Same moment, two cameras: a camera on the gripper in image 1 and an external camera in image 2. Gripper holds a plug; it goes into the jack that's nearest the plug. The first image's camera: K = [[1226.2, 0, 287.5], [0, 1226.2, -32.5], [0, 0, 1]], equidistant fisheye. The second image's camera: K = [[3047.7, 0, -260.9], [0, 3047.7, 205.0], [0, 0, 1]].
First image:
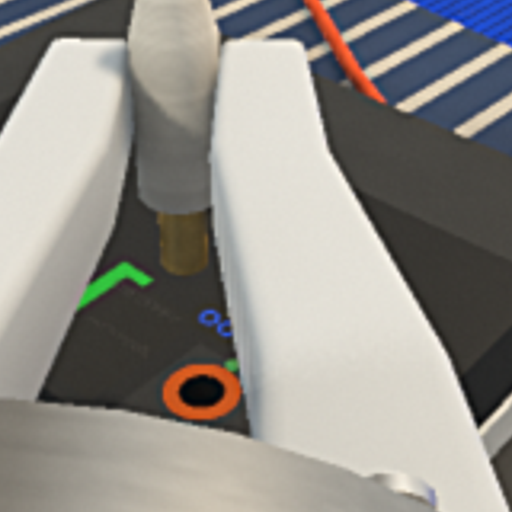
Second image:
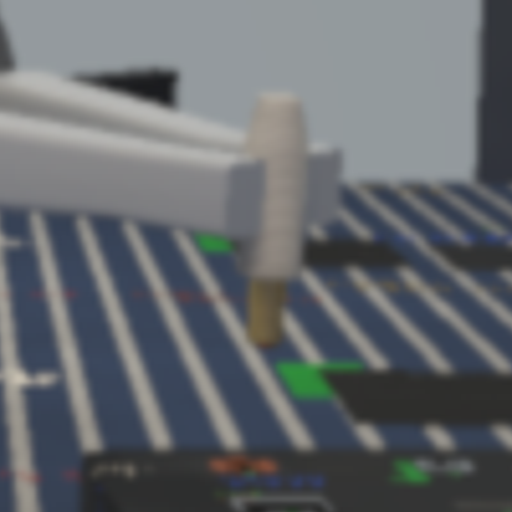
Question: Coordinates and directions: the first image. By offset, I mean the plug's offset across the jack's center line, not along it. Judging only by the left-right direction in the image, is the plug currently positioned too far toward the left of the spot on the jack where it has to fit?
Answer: Yes

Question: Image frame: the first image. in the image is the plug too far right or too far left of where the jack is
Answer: too far left

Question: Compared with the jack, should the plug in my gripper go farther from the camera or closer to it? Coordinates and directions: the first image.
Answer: It should go closer to the camera.

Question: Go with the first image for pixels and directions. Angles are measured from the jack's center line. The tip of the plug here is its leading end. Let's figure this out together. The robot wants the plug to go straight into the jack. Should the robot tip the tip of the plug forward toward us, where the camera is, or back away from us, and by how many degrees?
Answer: Back away from us, 3 degrees.

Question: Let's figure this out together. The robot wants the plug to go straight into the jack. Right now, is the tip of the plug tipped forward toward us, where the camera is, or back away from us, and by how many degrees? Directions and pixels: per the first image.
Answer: Forward toward us, 3 degrees.
